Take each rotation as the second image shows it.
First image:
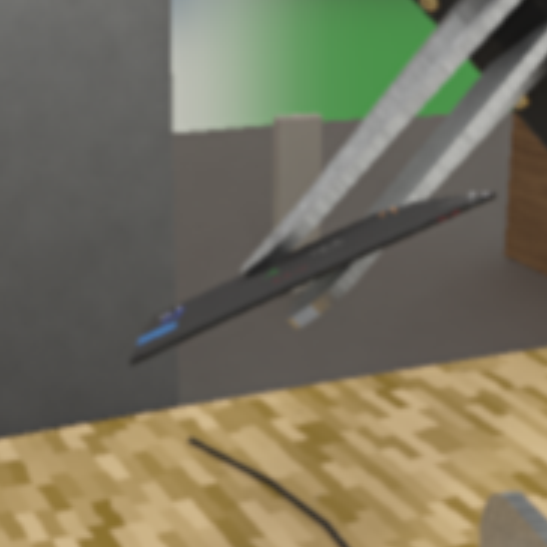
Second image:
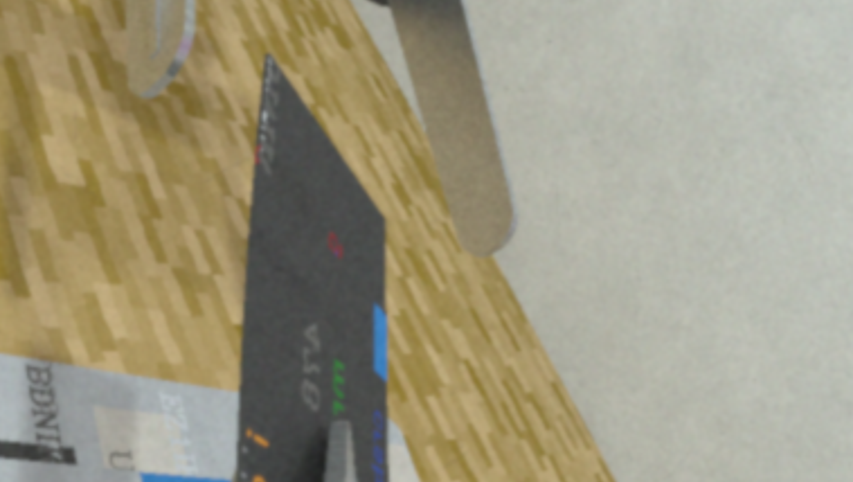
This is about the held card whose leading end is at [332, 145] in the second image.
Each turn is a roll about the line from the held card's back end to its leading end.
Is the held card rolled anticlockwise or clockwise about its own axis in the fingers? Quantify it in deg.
anticlockwise, 19°
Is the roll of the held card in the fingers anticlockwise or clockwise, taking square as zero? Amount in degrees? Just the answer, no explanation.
anticlockwise, 19°
